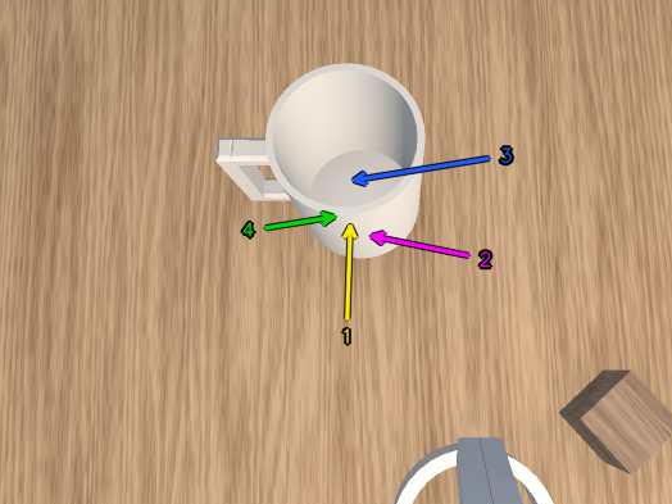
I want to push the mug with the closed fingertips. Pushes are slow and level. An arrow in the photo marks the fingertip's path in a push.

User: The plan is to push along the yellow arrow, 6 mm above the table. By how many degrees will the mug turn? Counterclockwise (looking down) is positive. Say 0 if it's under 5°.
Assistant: 0
